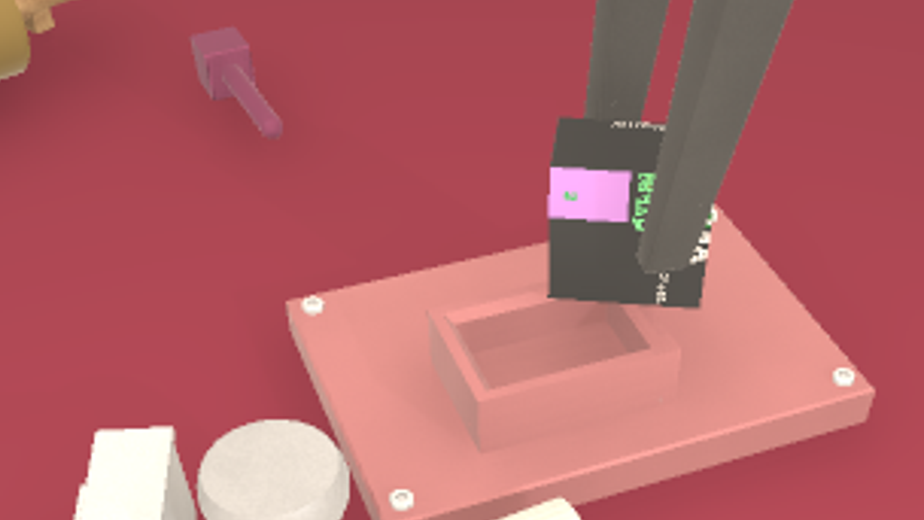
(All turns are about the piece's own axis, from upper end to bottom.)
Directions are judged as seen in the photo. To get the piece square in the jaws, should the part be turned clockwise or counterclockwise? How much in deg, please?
Counterclockwise, 27°
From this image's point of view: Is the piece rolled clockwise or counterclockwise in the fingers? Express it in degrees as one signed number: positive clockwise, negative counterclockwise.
27
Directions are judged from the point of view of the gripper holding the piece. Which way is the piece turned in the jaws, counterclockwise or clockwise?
Clockwise
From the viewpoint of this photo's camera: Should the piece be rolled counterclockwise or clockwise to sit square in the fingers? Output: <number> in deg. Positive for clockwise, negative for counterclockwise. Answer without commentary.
-27
